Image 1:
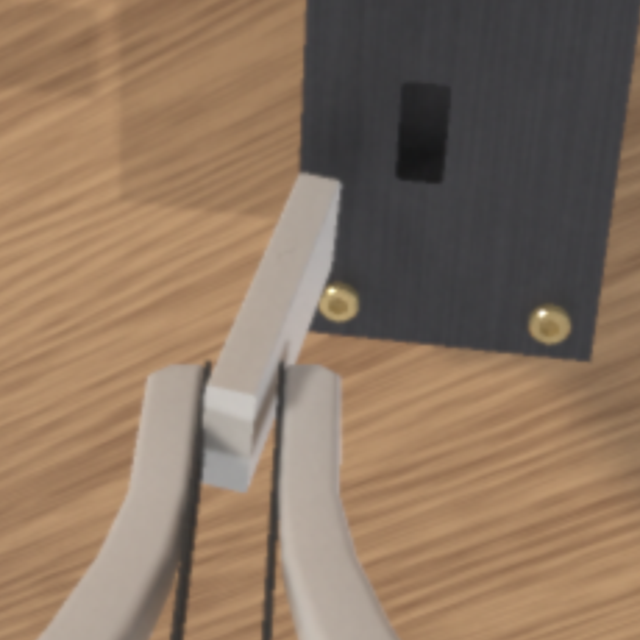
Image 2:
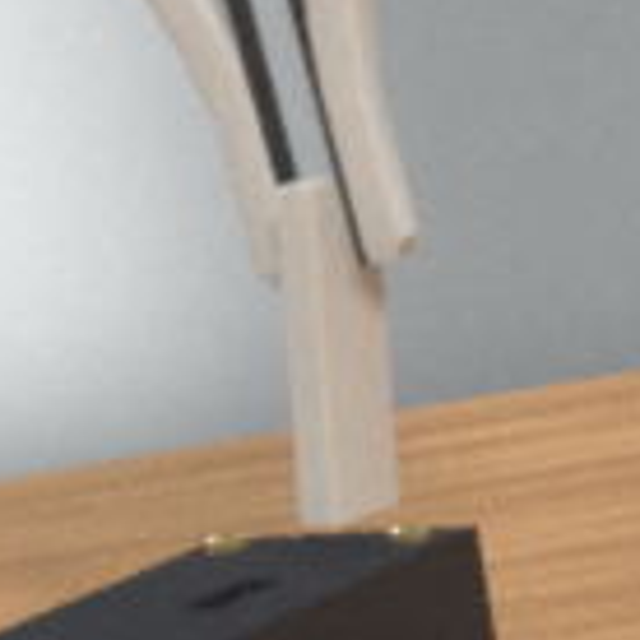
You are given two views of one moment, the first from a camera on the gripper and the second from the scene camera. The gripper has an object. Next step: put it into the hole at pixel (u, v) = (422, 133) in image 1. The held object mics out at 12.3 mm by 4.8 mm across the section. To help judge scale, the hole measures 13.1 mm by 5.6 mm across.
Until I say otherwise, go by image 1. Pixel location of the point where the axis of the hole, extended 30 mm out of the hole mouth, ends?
(400, 294)
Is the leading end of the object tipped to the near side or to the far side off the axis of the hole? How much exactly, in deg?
Near side, 1.6°
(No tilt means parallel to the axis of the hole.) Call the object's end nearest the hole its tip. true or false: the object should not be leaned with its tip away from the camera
false
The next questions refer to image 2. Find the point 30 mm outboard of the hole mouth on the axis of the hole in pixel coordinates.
(180, 321)
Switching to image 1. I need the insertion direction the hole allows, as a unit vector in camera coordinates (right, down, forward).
[0.10, -0.45, 0.88]
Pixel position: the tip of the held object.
(315, 221)
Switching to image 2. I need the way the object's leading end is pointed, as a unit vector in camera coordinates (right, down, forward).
[0.06, 0.97, 0.24]
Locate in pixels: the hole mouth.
(230, 594)
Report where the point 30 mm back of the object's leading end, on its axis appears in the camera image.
(330, 237)
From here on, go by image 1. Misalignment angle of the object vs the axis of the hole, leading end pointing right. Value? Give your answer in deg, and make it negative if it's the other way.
5.9
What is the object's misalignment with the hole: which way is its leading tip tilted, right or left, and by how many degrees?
Right, 5.9 degrees
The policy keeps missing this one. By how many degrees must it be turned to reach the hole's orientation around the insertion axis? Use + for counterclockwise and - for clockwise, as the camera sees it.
3.0°
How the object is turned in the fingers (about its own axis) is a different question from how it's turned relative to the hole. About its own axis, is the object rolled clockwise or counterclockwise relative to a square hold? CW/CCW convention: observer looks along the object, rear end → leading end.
Clockwise
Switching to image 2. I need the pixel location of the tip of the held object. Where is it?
(350, 513)
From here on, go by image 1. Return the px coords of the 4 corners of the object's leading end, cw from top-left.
(298, 172), (341, 181), (330, 269), (290, 261)
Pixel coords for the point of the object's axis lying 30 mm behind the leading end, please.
(244, 397)
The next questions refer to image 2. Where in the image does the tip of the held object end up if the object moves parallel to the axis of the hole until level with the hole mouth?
(360, 570)
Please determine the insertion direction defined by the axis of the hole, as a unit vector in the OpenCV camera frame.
[0.16, 0.97, 0.21]
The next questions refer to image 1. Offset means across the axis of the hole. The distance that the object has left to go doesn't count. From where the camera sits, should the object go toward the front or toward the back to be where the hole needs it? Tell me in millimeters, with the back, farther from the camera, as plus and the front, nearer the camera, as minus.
-10.1 mm
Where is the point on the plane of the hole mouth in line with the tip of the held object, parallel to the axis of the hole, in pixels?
(322, 190)
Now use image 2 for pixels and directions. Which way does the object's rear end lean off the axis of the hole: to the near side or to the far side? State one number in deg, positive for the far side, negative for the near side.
-2.6
